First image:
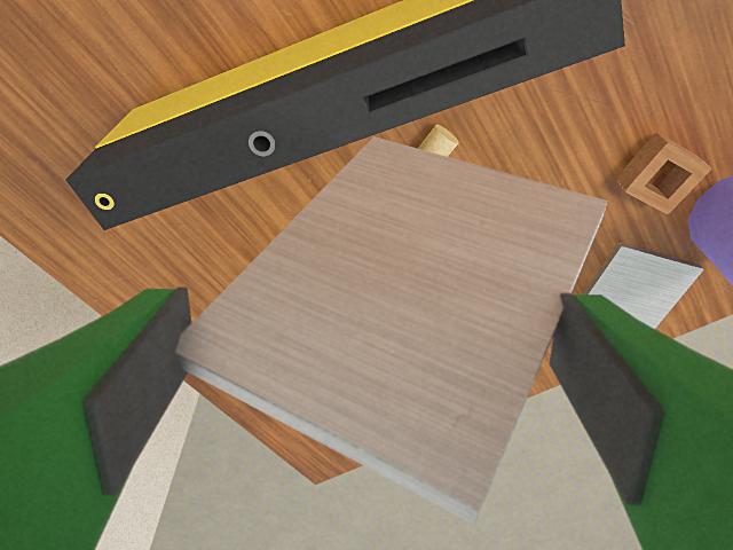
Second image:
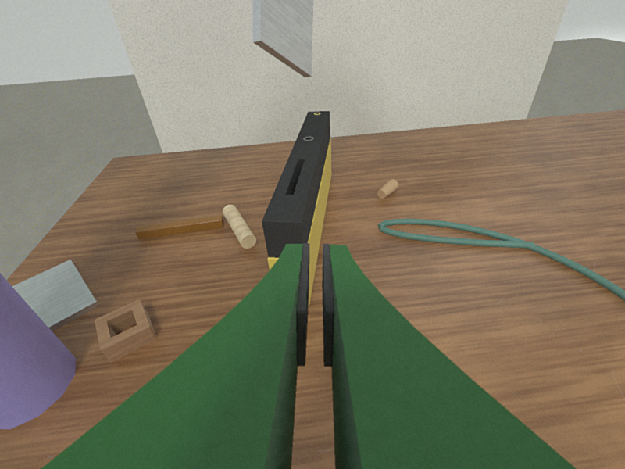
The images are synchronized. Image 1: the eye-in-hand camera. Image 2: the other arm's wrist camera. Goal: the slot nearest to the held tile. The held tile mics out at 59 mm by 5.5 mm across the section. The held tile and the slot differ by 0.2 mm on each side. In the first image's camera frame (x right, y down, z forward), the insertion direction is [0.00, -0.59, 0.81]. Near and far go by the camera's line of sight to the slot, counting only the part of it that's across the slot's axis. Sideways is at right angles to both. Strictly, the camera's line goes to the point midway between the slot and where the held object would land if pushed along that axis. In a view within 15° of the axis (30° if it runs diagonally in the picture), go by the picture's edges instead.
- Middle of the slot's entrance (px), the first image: (443, 77)
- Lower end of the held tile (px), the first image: (480, 175)
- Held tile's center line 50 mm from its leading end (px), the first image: (382, 317)
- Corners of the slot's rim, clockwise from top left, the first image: (363, 98), (523, 38), (526, 55), (369, 112)
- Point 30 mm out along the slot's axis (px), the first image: (453, 105)
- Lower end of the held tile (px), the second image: (285, 61)
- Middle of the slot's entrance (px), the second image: (296, 174)
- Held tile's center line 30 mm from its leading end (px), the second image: (286, 10)
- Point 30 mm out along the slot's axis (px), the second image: (292, 137)
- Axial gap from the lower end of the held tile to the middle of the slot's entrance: 79.9 mm
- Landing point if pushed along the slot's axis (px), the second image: (296, 174)
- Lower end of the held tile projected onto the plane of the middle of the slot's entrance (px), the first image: (443, 76)
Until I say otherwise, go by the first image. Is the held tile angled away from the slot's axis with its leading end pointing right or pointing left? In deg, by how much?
Right, 32 deg
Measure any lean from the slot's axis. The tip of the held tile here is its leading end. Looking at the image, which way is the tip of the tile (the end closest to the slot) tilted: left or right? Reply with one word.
right
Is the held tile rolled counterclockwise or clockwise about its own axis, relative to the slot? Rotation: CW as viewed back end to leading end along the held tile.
Clockwise
